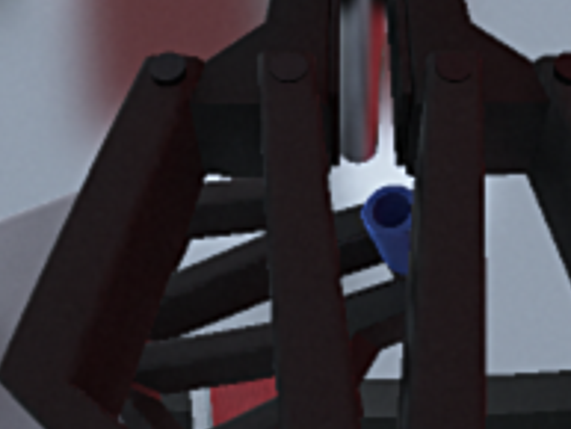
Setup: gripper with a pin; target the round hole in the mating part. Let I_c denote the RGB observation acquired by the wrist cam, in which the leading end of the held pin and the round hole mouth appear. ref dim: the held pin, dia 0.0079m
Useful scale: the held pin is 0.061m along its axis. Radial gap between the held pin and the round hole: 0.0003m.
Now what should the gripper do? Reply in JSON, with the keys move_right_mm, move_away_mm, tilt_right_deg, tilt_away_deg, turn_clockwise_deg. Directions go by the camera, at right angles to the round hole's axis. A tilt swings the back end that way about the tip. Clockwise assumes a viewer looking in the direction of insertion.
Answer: {"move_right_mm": 1.0, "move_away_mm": -5.9, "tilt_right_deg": -15, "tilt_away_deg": 1, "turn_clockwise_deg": 0}

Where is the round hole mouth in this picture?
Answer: (391, 210)

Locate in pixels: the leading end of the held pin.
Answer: (357, 147)

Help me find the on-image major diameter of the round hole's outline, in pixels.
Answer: 40

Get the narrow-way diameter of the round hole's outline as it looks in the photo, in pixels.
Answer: 35

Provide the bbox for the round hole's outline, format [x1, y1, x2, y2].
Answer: [372, 192, 411, 228]

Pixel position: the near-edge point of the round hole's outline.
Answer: (398, 226)

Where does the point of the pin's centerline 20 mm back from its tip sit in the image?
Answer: (360, 82)

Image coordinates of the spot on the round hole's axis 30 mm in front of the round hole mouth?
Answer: (359, 138)

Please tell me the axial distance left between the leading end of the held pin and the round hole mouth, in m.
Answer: 0.019

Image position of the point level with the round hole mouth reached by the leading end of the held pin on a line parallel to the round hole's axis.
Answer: (377, 189)

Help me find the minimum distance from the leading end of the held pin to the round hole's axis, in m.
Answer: 0.006
